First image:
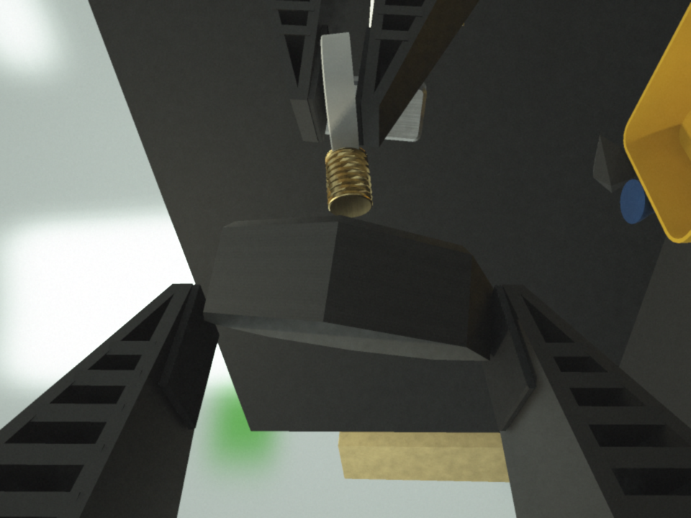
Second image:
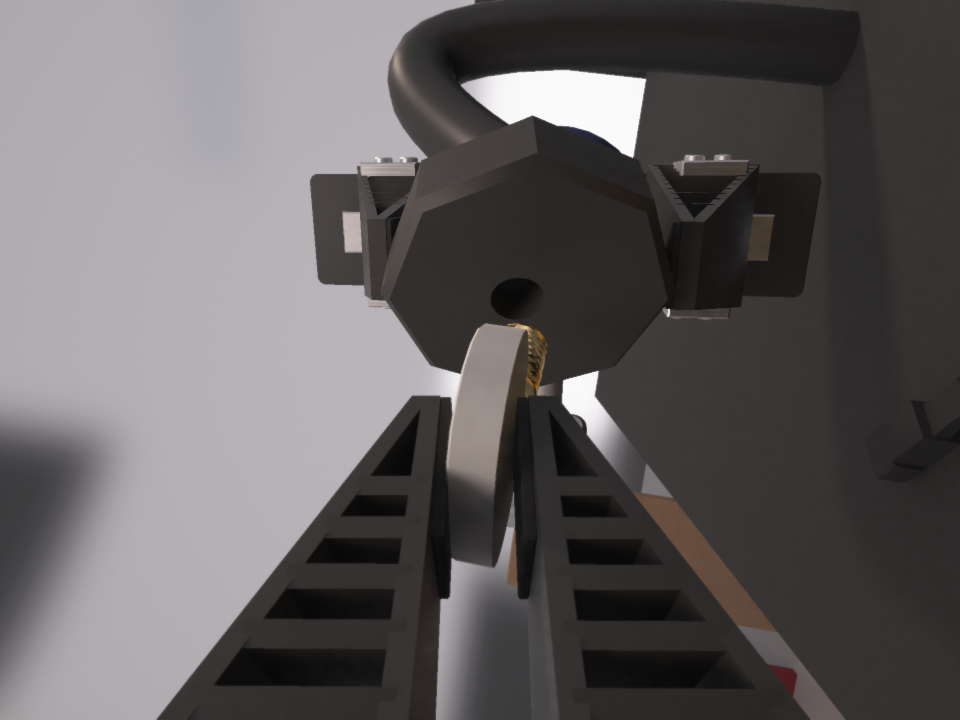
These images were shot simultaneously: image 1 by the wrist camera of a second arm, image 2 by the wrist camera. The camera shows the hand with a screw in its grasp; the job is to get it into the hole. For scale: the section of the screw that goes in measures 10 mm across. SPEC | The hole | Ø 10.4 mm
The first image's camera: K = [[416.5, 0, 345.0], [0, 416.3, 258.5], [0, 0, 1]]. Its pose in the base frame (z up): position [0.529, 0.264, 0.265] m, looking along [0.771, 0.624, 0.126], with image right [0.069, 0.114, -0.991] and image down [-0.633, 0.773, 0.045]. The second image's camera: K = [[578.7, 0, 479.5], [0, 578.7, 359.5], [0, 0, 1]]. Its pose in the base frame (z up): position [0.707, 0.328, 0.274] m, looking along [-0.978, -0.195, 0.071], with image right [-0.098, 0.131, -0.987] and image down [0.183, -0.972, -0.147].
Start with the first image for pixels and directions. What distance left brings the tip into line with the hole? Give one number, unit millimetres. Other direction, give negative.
-0.1

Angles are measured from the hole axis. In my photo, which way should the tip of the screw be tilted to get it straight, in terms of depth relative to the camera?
Away from the camera

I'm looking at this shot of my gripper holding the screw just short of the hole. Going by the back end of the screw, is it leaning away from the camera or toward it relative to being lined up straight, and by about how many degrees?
Away from the camera, 8.4°

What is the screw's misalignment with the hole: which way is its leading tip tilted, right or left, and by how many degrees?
Right, 11.3 degrees

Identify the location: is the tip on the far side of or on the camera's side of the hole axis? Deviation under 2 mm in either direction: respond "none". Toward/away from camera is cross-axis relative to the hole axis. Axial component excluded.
none
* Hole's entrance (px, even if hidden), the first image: (342, 262)
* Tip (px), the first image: (350, 207)
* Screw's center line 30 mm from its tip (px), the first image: (341, 100)
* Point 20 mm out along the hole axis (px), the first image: (355, 175)
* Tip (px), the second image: (519, 344)
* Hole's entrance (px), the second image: (517, 299)
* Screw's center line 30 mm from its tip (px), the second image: (483, 472)
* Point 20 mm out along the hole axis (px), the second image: (522, 375)
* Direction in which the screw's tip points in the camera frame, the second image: [0.22, -0.61, 0.76]
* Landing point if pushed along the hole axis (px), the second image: (517, 299)
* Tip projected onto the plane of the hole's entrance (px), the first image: (342, 262)
